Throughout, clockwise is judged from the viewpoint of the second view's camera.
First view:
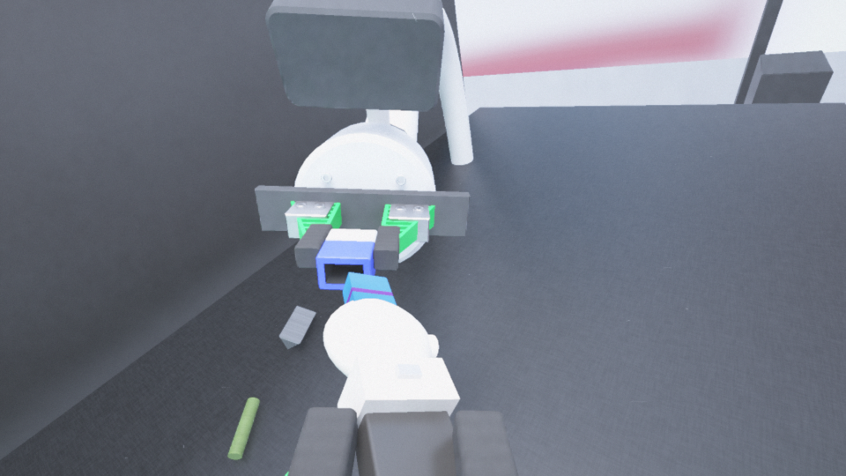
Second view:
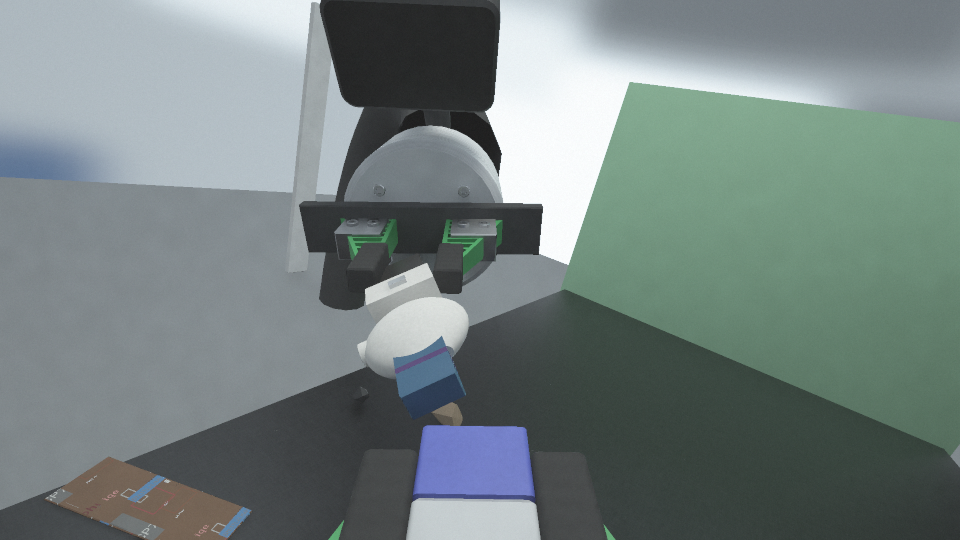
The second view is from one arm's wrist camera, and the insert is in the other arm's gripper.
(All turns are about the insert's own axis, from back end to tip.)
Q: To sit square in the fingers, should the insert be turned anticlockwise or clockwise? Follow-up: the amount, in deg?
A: clockwise, 19.2°
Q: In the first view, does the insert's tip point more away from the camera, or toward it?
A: away
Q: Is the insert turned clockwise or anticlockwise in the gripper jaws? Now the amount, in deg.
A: anticlockwise, 19.2°
